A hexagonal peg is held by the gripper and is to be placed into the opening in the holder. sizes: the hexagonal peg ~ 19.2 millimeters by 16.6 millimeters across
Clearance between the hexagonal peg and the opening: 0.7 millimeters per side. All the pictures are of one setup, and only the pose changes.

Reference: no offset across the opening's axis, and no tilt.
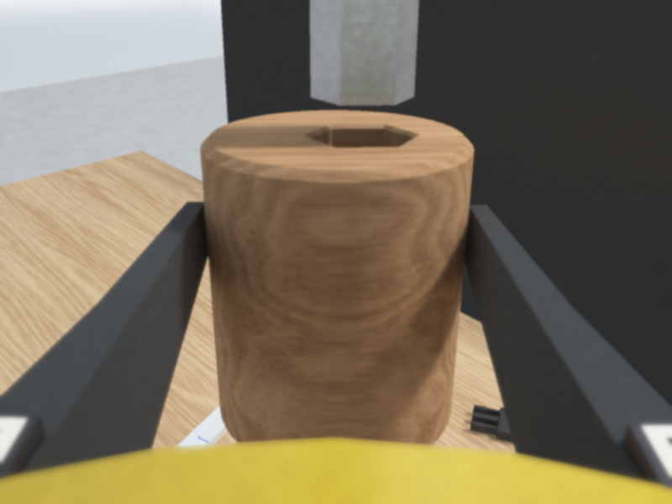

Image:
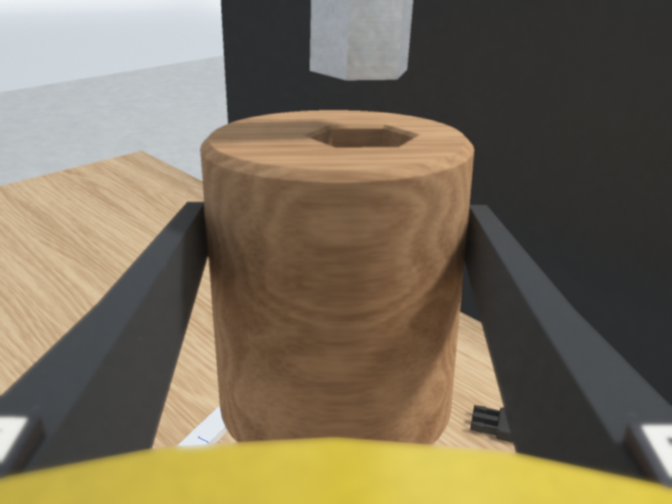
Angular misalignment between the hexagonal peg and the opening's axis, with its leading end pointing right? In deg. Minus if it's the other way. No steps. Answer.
-2
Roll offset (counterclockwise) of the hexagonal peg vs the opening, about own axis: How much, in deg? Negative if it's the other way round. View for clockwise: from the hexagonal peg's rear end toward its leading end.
+10
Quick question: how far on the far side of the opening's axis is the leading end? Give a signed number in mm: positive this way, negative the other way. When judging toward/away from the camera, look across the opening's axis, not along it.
+5.4
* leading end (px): (359, 70)

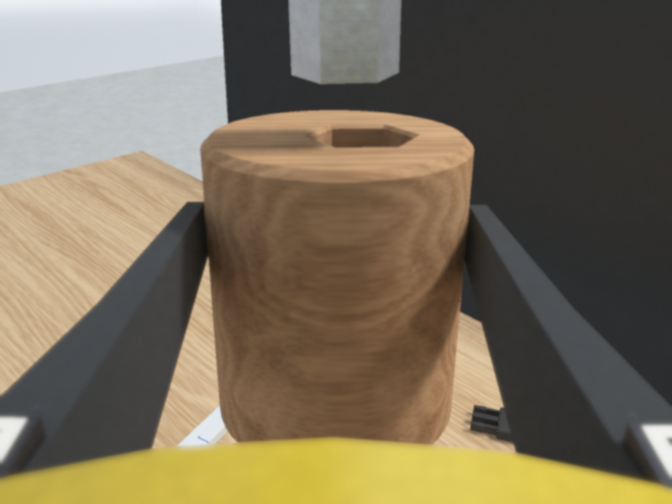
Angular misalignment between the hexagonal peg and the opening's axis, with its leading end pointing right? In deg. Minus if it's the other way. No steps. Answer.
+1
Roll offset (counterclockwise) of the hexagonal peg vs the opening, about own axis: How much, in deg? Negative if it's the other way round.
0
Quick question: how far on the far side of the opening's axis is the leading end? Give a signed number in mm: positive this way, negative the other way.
-2.9
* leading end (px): (345, 73)
